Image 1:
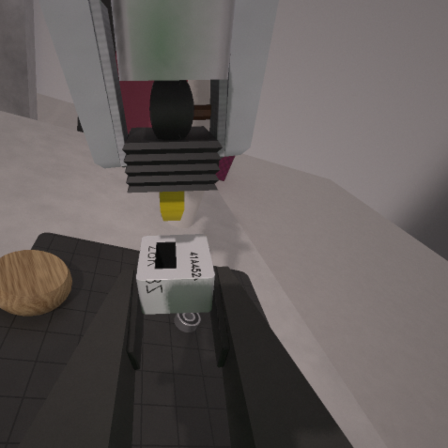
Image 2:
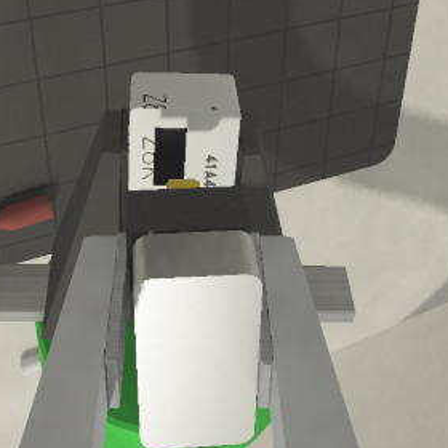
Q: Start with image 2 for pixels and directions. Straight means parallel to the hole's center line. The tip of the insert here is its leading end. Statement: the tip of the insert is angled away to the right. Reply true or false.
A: false

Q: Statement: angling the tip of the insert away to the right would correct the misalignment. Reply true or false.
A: true

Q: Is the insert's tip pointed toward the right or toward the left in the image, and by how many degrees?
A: Toward the left, 1.6°

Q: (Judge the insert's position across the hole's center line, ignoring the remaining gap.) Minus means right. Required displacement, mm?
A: 2.4 mm

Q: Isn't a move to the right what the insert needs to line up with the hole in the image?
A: No

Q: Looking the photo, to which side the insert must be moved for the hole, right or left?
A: Left

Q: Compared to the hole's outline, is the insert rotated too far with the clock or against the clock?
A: against

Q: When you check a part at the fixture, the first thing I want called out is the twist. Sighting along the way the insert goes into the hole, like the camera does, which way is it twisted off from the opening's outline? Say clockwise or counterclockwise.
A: counterclockwise
